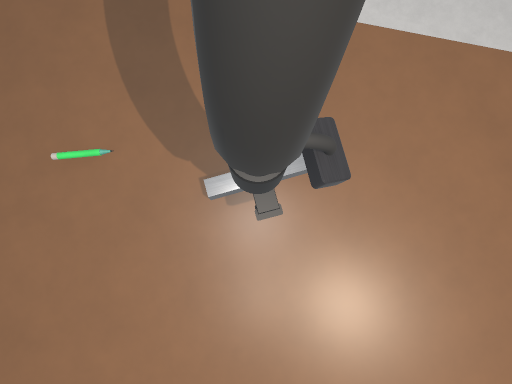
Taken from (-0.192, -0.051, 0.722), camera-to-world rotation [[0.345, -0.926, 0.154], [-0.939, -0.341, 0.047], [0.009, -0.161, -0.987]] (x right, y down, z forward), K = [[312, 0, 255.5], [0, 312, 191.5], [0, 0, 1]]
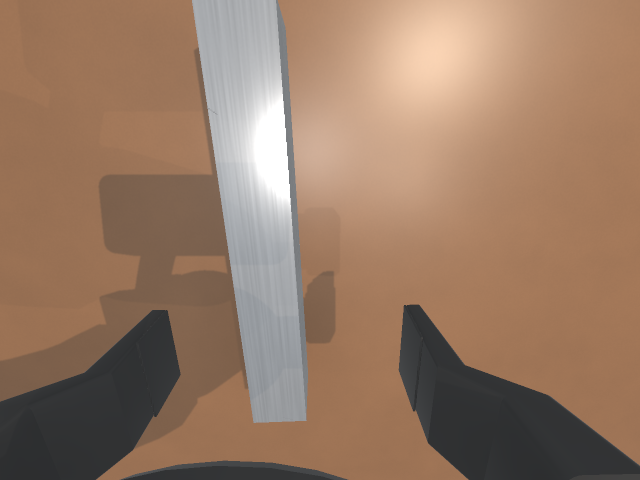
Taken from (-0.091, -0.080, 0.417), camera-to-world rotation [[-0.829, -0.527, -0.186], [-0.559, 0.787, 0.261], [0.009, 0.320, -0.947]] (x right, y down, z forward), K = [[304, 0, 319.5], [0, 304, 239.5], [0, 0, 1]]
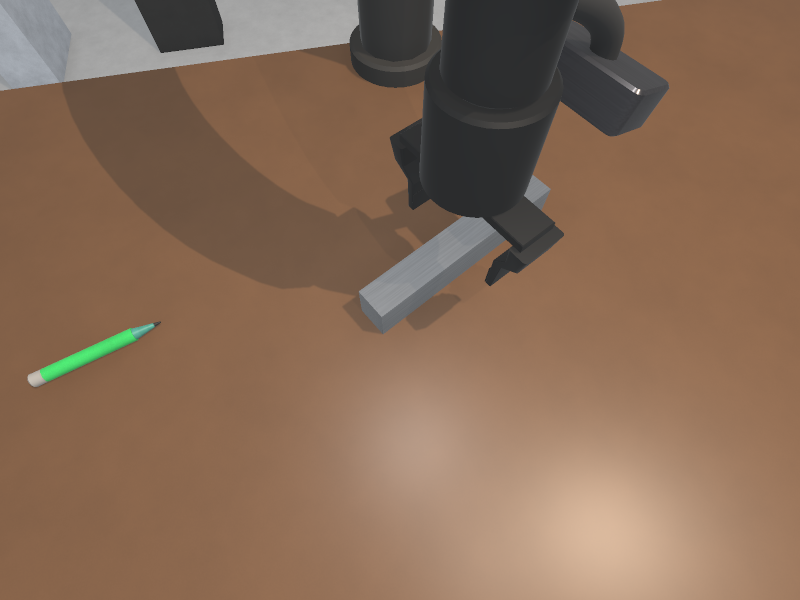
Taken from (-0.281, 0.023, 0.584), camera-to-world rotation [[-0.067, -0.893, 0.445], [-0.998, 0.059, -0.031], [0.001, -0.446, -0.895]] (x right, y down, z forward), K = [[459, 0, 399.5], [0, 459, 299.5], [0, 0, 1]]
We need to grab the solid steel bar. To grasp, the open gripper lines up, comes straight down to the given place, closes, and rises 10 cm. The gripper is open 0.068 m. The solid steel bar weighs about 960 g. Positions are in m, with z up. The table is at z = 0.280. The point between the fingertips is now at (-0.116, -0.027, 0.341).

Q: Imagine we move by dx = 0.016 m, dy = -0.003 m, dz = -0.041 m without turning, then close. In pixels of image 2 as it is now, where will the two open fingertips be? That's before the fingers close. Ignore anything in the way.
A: (185, 256) and (349, 253)

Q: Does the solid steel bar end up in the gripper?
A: Yes.

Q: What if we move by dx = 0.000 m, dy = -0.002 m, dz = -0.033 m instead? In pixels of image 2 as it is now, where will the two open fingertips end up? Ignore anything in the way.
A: (212, 287) and (382, 284)
